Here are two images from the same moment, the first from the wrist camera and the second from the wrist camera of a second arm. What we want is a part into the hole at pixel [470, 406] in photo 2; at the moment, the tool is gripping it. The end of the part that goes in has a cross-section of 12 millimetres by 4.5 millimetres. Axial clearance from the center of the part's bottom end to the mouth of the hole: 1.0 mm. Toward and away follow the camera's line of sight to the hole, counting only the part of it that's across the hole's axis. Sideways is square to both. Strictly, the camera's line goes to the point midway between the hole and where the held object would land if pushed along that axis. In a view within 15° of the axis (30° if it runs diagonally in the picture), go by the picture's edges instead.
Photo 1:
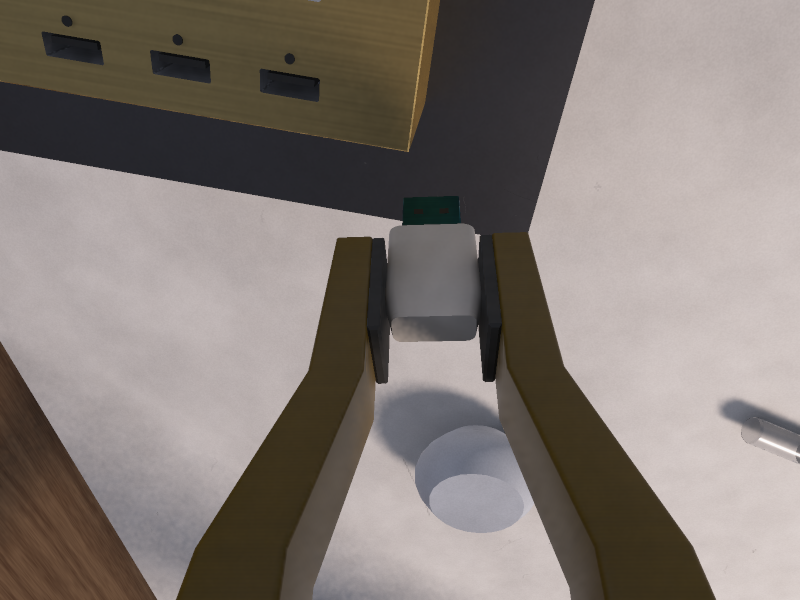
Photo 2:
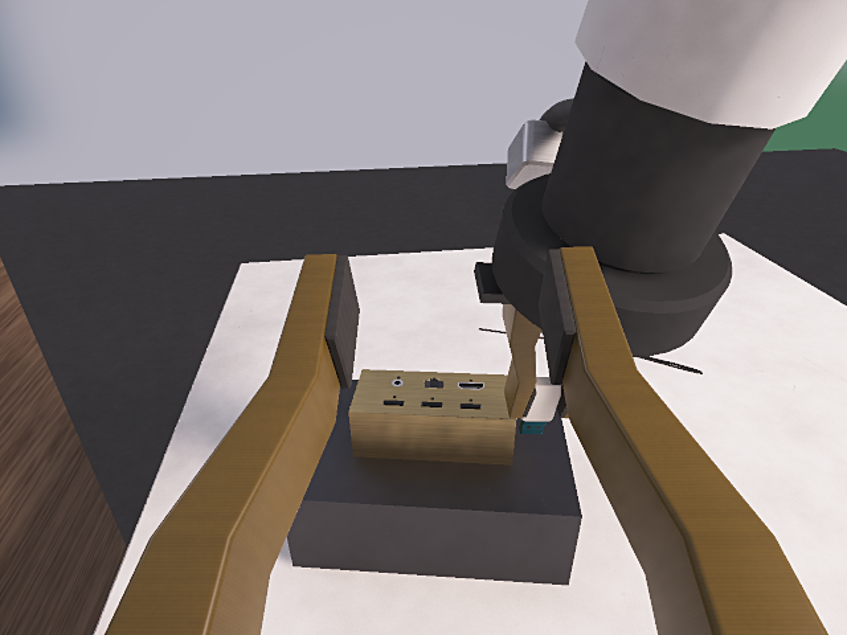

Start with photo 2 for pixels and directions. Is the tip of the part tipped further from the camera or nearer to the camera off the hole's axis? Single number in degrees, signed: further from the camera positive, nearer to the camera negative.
7
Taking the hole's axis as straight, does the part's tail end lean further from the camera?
no
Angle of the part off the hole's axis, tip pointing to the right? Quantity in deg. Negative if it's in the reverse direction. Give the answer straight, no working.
-8
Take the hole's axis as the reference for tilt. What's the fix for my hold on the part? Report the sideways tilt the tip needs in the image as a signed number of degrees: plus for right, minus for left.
8°
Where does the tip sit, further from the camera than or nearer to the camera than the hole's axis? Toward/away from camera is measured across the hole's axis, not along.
nearer
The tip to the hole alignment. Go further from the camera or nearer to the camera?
further
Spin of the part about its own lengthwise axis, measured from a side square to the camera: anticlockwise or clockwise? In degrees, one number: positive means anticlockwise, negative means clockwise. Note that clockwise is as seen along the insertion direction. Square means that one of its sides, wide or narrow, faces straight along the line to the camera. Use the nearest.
27
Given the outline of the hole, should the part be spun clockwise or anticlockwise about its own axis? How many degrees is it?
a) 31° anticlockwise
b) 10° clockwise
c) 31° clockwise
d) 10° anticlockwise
b
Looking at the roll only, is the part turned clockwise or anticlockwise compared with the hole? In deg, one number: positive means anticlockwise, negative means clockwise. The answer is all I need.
10
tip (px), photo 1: (431, 204)
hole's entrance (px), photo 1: (289, 85)
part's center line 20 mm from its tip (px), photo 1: (432, 263)
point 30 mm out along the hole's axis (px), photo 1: (236, 137)
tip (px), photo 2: (530, 431)
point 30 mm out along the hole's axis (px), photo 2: (472, 363)
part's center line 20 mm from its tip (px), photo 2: (538, 405)
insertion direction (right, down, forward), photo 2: [0.01, 0.87, 0.50]
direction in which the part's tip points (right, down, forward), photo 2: [-0.10, 0.79, 0.61]
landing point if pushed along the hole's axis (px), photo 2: (530, 432)
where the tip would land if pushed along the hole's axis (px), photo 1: (431, 202)
